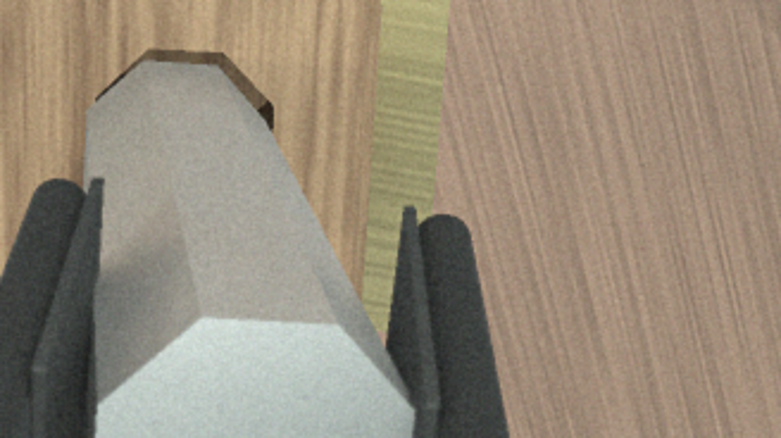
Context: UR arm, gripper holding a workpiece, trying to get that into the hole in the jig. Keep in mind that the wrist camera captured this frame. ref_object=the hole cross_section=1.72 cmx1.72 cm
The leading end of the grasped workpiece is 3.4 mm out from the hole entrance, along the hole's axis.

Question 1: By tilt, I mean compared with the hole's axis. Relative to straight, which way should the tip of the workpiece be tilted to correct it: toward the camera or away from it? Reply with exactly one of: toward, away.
toward

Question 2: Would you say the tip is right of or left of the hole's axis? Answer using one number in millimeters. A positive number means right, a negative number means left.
-0.6

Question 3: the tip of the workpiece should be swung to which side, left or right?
right

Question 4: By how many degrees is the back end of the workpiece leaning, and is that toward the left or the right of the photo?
6°, toward the right.

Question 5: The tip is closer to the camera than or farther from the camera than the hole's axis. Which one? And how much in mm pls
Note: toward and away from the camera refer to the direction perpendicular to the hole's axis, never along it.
farther, 0.5 mm
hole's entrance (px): [183, 137]
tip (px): [174, 151]
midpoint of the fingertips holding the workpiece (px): [241, 336]
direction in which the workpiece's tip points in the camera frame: [-0.10, -0.30, 0.95]
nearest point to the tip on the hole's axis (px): [181, 148]
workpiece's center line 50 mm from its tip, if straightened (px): [123, 362]
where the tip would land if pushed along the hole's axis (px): [176, 141]
